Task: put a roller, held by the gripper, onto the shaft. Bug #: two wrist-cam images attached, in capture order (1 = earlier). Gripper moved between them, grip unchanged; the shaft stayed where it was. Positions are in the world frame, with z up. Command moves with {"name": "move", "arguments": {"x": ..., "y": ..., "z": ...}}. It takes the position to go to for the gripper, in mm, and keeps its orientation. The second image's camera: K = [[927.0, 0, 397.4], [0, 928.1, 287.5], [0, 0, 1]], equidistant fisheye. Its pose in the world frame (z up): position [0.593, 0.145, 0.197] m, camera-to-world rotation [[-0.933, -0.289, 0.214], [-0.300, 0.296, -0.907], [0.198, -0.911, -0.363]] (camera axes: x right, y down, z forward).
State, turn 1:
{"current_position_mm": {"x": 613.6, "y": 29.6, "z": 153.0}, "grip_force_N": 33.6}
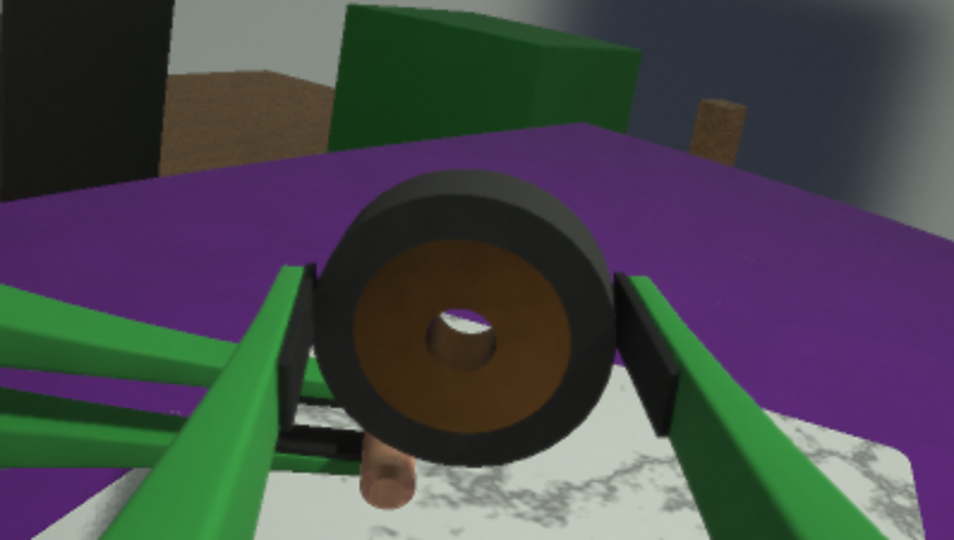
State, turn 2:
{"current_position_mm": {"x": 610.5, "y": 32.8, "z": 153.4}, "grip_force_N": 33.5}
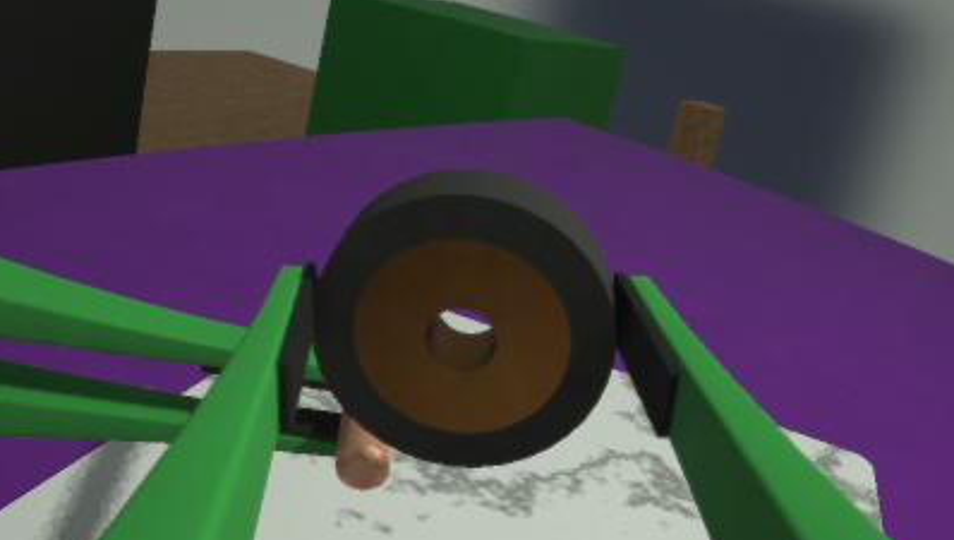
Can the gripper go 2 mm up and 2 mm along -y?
{"name": "move", "arguments": {"x": 610.5, "y": 30.8, "z": 155.4}}
